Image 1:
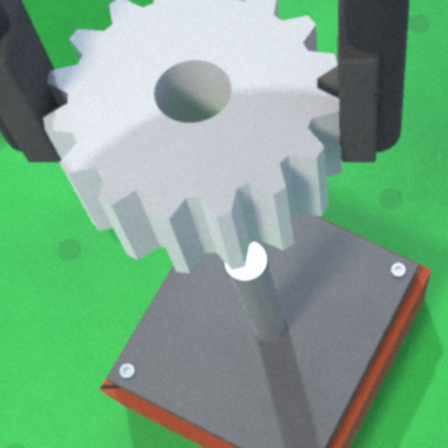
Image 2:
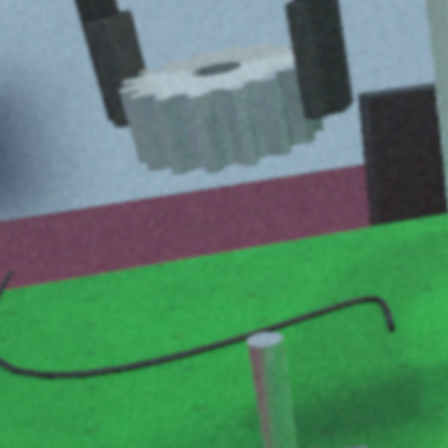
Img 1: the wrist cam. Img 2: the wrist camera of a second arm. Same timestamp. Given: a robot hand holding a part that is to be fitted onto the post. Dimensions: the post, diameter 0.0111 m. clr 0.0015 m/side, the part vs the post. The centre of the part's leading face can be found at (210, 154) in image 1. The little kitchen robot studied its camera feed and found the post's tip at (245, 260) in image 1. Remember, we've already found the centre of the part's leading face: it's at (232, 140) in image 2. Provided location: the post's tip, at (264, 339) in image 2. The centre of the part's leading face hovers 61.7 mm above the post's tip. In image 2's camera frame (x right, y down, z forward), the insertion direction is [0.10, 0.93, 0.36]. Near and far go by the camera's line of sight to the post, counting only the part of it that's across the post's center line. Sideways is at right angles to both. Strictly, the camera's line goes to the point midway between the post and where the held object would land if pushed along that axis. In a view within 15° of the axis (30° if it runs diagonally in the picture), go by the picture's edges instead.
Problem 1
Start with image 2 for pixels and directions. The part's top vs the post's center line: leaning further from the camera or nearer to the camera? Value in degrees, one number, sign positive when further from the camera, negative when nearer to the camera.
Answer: -7
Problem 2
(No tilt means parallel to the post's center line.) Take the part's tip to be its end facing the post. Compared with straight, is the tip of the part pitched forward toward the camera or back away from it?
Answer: The tip is pitched back away from the camera.
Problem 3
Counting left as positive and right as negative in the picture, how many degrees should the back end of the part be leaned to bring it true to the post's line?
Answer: -4°
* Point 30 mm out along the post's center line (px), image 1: (229, 218)
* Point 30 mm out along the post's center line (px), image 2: (251, 246)
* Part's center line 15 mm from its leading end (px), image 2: (220, 87)
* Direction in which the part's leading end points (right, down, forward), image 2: [0.15, 0.86, 0.48]
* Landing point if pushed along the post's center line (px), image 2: (261, 340)
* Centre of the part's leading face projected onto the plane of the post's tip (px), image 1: (247, 256)
